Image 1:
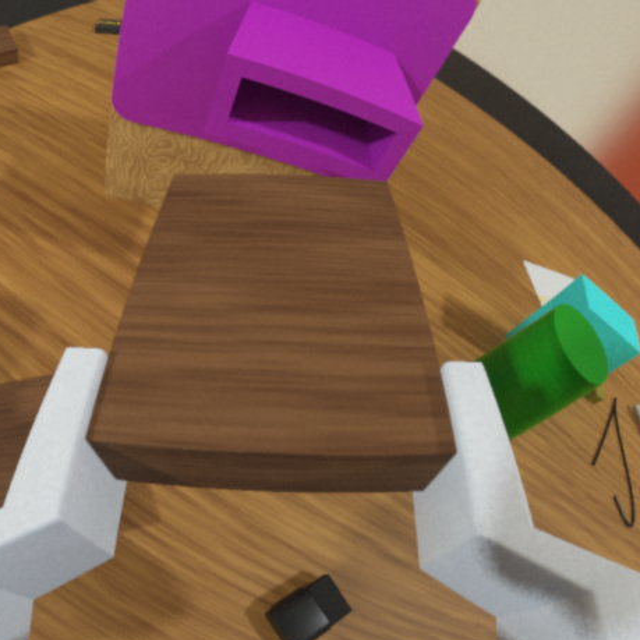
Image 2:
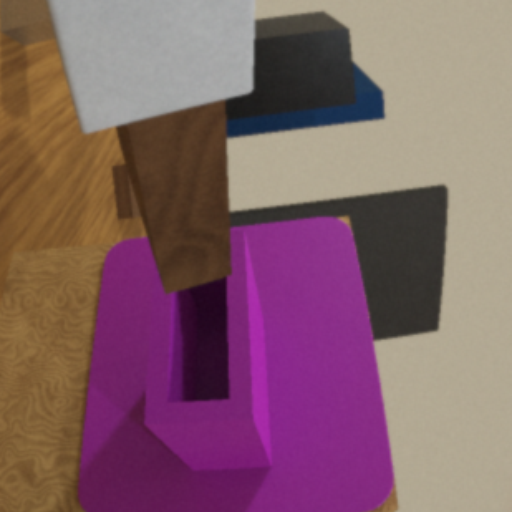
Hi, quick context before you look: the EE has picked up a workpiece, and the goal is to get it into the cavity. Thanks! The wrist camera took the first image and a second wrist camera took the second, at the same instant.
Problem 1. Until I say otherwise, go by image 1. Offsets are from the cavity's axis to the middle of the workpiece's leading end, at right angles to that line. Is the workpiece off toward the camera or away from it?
toward

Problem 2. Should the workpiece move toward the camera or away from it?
away

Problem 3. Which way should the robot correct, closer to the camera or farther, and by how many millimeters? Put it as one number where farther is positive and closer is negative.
+3.7 mm

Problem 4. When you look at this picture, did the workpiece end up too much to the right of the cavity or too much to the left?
left

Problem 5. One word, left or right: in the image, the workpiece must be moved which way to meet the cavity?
right

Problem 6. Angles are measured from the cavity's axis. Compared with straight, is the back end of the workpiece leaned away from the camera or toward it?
Toward the camera

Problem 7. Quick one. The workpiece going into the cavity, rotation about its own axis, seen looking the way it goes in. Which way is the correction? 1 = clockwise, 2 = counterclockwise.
1

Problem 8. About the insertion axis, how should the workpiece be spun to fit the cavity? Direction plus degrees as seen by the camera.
CW 18°

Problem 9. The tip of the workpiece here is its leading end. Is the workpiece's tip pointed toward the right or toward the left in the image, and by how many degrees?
Toward the left, 2°

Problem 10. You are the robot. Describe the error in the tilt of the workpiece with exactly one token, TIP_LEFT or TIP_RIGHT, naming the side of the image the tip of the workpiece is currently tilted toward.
TIP_LEFT
